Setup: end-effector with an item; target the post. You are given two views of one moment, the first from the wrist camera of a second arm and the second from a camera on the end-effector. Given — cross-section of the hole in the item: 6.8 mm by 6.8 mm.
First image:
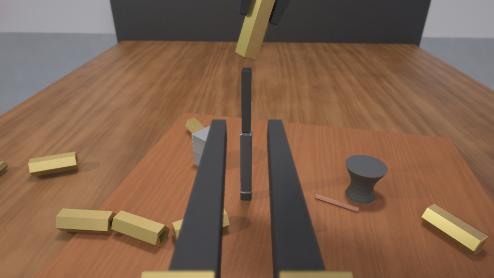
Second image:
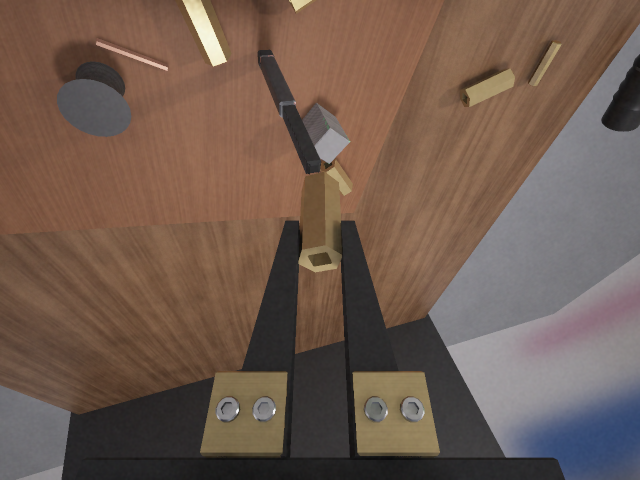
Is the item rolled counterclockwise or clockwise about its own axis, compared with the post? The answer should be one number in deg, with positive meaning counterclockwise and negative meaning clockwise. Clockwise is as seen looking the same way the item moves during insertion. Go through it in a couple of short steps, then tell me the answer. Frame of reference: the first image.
Across its leading end, its midline runs from [235, 52] to [257, 56]
Matched to the post, that would run from [235, 50] to [257, 58]
So it's rolled about 21° counterclockwise
Answer: 21

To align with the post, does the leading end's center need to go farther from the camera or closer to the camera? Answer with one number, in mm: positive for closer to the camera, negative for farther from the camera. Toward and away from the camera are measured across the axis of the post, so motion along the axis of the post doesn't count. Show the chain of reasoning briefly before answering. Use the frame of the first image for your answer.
The first image: leading end at [246, 54], post at [246, 68]
The second image: leading end at [320, 186], post at [314, 169]
Let g be the gap along the axis, d the offset away from the first image's camera, and s the offset to the right in the first image
s ≈ 0.0 mm
In the first image it looks 8.7 mm out along the axis: 0.96 g + 0.3 d = 8.7
In the second image it looks 7.1 mm out along the axis: 0.68 g + 0.69 d - 0.24 s = 7.1
Solving: g = 8.4 mm, d = 2.0 mm
Answer: 2.0

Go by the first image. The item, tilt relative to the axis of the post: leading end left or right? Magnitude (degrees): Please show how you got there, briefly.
Leading end at [246, 54]
30 mm back along its center line: [261, 5]
If it were straight, that would be at [246, 3]
The difference has a component of 14.9 px right
At about 1.71 px/mm, that's 14.9 / 1.71 = 8.7 mm
Its back end leans asin(8.7 / 30) = 17° that way, so its leading end points left
Answer: 17° left
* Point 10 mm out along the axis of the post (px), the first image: [246, 52]
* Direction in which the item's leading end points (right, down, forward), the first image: [-0.30, 0.82, 0.49]
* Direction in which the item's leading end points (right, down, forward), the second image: [0.00, -0.78, 0.63]
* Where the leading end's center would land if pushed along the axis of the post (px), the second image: [314, 172]
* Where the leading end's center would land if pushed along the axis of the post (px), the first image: [246, 67]

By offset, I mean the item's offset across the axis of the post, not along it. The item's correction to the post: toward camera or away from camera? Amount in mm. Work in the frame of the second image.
Toward camera, 1.8 mm.

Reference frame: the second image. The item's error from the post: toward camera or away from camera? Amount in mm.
Away from camera, 1.8 mm.
